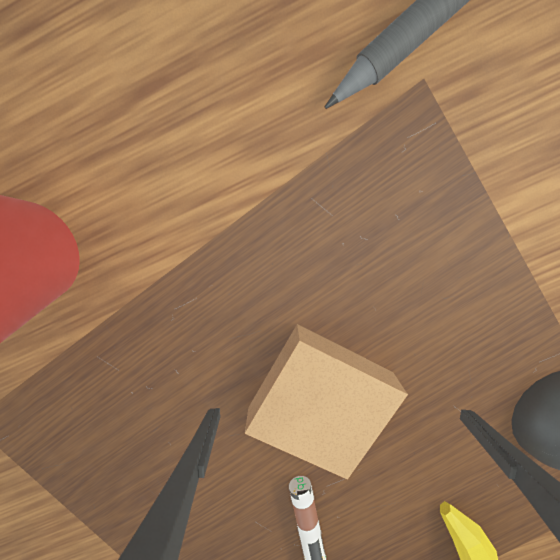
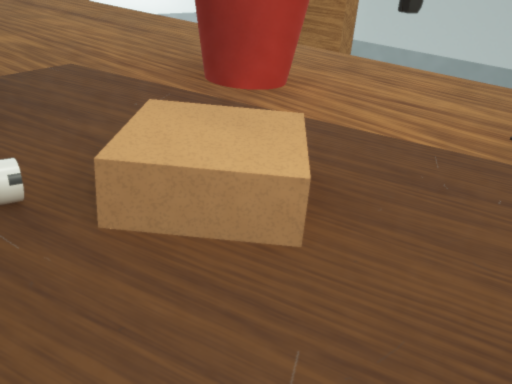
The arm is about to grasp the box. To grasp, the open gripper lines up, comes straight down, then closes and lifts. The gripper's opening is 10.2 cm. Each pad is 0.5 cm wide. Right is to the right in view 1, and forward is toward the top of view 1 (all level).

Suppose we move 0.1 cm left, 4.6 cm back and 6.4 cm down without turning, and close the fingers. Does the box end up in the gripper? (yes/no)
yes

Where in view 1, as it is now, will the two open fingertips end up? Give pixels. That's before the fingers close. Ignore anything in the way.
(239, 410) and (394, 411)

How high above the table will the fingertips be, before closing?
1.4 cm

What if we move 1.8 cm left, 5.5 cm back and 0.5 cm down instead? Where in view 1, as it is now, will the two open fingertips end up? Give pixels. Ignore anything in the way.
(189, 505) and (401, 506)

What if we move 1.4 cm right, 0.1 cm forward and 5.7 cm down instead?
(260, 349) and (430, 350)
